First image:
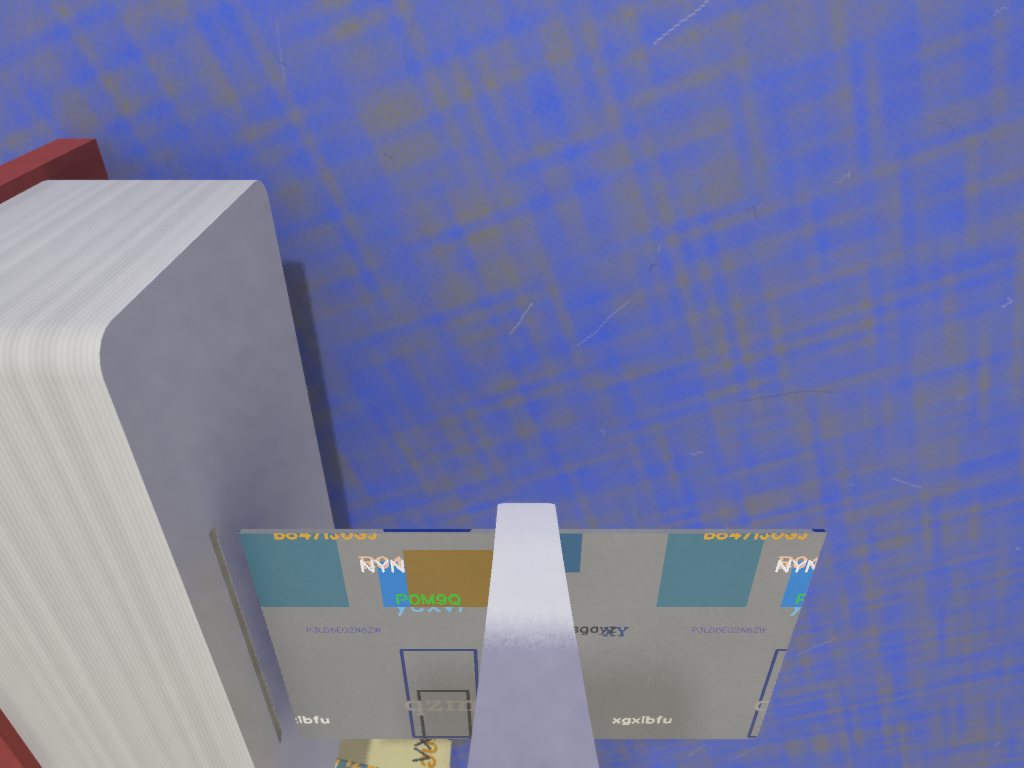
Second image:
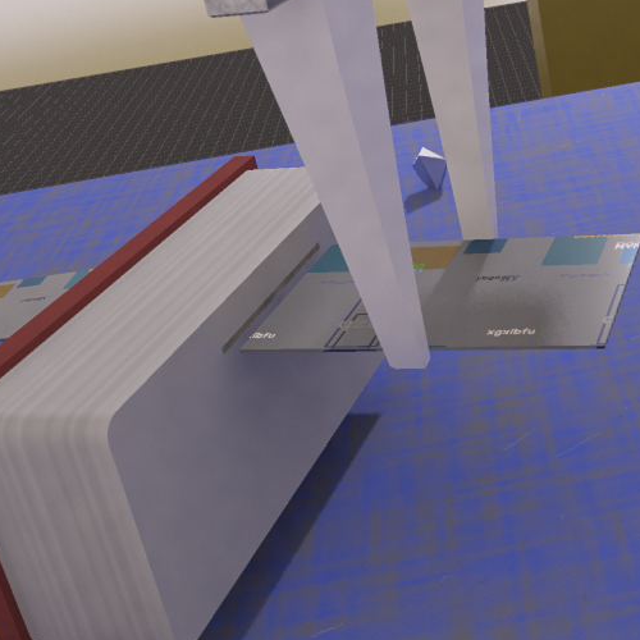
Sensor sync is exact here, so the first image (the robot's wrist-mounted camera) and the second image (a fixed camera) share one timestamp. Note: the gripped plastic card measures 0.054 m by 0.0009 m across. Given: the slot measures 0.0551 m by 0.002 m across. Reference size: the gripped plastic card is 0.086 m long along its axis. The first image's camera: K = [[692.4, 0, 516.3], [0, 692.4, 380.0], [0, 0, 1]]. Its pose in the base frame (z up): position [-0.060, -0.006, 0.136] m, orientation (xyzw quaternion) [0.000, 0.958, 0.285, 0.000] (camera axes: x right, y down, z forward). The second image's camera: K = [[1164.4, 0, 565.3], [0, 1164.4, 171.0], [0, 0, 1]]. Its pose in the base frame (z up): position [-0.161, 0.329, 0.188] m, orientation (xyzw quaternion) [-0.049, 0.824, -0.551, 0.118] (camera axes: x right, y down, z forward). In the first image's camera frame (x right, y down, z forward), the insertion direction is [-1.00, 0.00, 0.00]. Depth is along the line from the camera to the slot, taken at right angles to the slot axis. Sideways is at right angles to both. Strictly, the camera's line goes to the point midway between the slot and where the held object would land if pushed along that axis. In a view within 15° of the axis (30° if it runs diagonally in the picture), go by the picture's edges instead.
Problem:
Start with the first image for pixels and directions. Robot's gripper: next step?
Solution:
It's lined up and straight, so push it straight in.
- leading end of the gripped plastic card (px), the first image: (274, 646)
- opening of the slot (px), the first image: (250, 648)
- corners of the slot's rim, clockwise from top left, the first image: (214, 526), (282, 732), (279, 742), (209, 536)
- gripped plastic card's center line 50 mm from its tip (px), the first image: (572, 646)
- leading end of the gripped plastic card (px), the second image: (289, 294)
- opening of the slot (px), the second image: (275, 294)
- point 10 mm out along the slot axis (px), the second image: (311, 293)
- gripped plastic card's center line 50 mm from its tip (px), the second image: (478, 289)
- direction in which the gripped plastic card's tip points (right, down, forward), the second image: [-0.97, 0.05, 0.25]
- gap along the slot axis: 4 mm
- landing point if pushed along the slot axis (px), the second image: (275, 294)
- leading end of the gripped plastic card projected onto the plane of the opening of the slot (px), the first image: (251, 646)
